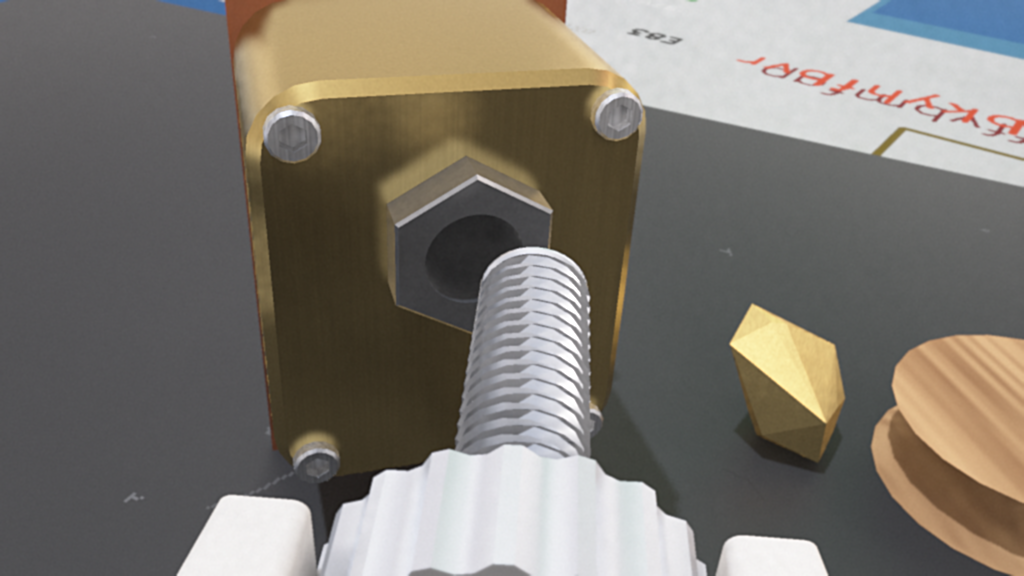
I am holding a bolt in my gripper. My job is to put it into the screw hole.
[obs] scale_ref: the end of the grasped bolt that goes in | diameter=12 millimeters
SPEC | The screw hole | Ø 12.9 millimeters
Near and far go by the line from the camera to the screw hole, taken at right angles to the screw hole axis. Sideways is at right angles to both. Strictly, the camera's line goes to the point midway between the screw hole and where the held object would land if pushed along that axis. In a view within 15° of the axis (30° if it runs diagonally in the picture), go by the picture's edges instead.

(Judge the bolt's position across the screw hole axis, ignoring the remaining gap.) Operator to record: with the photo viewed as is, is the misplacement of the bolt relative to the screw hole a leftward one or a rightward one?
Rightward
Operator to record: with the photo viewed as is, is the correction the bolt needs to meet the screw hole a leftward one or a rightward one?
Leftward
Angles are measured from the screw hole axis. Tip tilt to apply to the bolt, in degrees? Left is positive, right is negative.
+19°
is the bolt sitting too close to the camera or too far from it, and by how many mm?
too close to the camera, 5 mm
